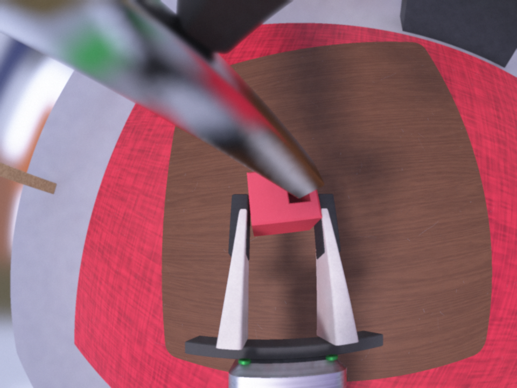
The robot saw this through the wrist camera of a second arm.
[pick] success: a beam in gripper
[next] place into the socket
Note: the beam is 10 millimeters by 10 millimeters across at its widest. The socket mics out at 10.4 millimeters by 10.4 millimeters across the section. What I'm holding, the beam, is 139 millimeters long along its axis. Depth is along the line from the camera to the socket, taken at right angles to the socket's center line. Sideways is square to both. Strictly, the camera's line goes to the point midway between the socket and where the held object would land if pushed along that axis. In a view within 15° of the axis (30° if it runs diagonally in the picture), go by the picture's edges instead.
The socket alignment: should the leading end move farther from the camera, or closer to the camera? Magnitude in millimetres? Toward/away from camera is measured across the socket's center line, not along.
Farther, 9.0 mm

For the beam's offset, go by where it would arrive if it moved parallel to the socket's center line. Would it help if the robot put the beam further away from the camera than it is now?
Yes

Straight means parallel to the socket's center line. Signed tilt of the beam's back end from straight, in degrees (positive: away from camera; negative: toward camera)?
-18°

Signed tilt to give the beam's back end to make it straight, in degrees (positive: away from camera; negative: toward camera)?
+18°

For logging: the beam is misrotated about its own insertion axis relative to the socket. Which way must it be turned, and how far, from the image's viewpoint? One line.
clockwise 13 degrees

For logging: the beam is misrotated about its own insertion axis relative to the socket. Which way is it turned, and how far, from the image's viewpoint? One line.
counterclockwise 13 degrees

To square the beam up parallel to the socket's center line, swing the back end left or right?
Right

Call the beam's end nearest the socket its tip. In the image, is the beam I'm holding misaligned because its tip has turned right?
Yes

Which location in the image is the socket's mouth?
(298,191)

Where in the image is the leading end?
(305,178)

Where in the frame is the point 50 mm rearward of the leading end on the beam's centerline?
(195,85)

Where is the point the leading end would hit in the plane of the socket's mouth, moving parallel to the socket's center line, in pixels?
(292,208)

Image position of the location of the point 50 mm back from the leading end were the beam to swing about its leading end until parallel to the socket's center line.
(358,38)

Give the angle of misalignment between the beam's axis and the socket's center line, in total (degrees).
29°
